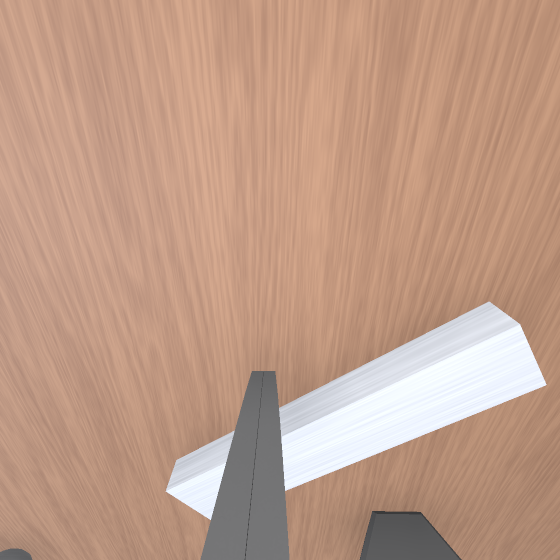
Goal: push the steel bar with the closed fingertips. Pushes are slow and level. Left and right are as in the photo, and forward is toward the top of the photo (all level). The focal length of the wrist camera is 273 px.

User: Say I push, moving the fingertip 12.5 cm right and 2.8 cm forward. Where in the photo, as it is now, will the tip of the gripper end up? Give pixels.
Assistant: (531, 337)

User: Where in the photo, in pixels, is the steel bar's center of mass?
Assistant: (326, 429)

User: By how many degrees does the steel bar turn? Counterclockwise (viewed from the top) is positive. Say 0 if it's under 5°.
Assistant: -11
